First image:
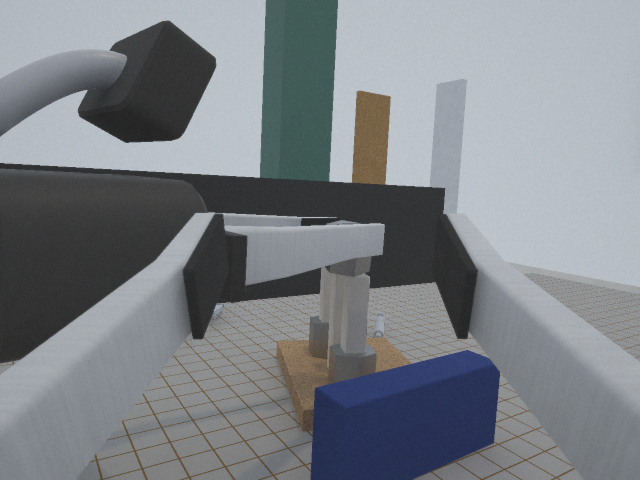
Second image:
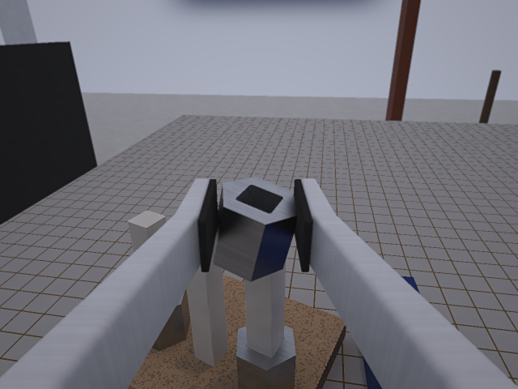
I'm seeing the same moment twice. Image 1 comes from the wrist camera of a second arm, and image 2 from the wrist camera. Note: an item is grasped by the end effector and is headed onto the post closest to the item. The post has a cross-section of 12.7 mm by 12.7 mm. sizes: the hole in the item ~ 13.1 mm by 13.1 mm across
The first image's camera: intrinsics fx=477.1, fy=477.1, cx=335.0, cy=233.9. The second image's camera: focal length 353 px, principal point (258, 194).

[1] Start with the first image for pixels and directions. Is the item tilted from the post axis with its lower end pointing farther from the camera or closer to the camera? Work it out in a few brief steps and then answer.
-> If it were straight, the item would be seen about 80° from end-on
It's seen about 68° from end-on
Its back end leans 80 - 68 = 12° closer to the camera, so its lower end points farther from the camera
Final answer: Farther

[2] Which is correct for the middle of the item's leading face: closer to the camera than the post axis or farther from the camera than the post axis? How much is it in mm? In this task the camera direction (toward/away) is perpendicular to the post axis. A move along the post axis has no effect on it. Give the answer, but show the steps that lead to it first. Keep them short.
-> The first image: lower end at (345, 267), post at (357, 275)
The second image: lower end at (247, 253), post at (265, 256)
Let g be the gap along the axis, d the offset away from the first image's camera, and s the offset to the right in the first image
s ≈ -7.4 mm
In the first image it looks 4.3 mm out along the axis: 0.98 g + 0.18 d = 4.3
In the second image it looks -6.8 mm across the axis (right is positive): -0.7 d + 0.71 s = -6.8
Solving: g = 4.0 mm, d = 2.2 mm
Final answer: Farther, 2.2 mm

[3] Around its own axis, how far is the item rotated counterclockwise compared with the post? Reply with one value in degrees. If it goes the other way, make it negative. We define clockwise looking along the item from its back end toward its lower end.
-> +6

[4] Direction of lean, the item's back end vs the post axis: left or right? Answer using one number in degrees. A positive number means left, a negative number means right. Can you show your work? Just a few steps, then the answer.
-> Lower end at (345, 267)
10 mm back along its center line: (347, 251)
If it were straight, that would be at (346, 250)
The difference has a component of 1.3 px right
At about 1.68 px/mm, that's 1.3 / 1.68 = 0.8 mm
Its back end leans asin(0.8 / 10) = 5° that way, so its lower end points left
Final answer: -5
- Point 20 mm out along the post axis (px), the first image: (358, 241)
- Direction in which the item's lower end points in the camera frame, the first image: [-0.12, 0.94, 0.32]
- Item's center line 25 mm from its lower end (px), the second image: (260, 198)
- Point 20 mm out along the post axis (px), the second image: (264, 211)
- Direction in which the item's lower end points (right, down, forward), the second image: [-0.19, 0.84, 0.51]
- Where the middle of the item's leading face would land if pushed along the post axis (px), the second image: (247, 262)
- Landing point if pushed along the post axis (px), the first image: (344, 273)
